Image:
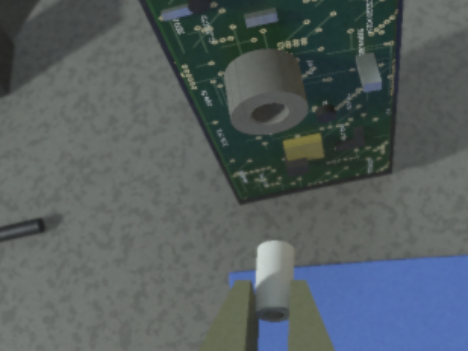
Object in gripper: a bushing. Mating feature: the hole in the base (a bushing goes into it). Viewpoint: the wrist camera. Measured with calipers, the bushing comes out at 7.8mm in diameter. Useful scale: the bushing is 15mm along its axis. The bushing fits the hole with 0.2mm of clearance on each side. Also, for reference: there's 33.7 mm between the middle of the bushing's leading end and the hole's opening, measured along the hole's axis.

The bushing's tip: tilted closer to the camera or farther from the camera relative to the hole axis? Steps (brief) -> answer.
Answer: If it were straight, the bushing would be seen about 70° from end-on
It's seen about 61° from end-on
Its tail end leans 70 - 61 = 9° closer to the camera, so its tip points farther from the camera
=> Farther

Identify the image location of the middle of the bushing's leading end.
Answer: (276, 250)

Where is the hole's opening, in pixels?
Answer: (269, 114)

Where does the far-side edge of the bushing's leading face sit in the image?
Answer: (277, 258)

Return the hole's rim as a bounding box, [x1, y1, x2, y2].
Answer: [252, 104, 287, 123]

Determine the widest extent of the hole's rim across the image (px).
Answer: 35 px

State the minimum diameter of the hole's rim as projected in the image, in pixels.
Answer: 19 px

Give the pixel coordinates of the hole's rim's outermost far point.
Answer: (271, 123)

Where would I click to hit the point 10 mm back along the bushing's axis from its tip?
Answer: (274, 293)

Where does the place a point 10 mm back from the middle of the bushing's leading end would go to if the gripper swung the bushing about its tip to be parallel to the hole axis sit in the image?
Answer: (284, 295)

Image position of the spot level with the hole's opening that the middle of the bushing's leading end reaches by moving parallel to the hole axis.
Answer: (252, 116)

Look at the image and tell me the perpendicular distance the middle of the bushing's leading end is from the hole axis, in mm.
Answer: 4.0 mm
